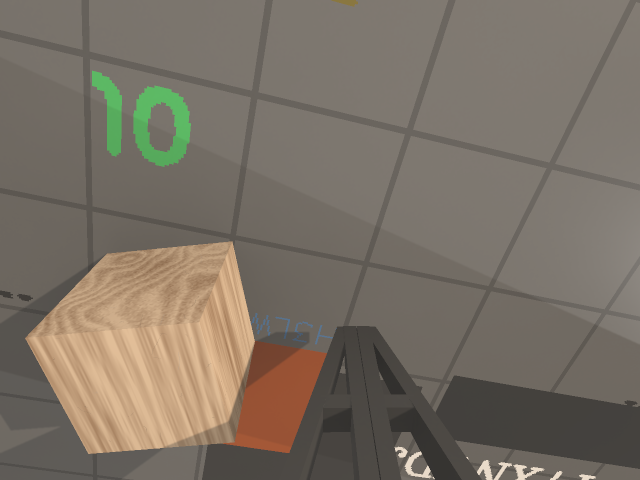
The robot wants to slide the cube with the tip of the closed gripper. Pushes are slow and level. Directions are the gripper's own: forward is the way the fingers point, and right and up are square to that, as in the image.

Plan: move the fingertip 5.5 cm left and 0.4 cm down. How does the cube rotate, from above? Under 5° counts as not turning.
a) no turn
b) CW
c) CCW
b

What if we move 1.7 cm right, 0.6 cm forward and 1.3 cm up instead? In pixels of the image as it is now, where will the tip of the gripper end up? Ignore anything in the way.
[417, 281]
